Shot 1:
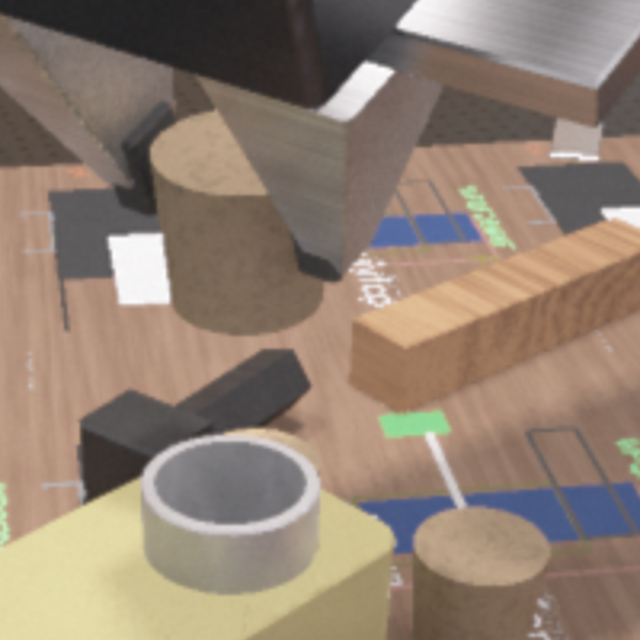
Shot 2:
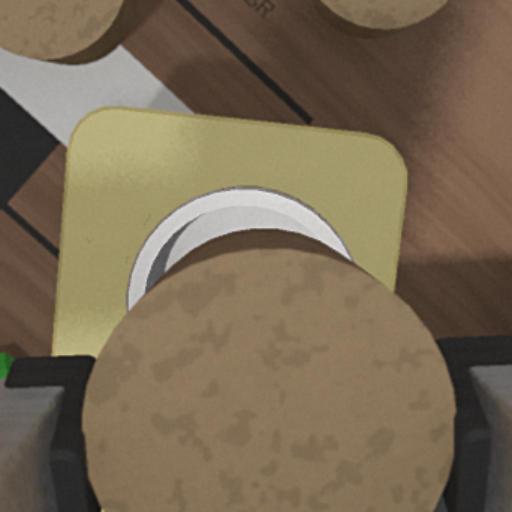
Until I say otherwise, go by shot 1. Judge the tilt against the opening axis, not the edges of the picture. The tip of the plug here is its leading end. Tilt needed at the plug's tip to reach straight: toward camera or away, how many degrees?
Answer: Toward, 5°

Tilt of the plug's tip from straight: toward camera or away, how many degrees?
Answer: Away, 5°

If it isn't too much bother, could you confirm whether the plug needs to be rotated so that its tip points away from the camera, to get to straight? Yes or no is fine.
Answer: No

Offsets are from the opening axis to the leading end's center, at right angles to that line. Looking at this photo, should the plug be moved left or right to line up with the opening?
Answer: It should be moved left.

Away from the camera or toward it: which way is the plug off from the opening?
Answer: toward
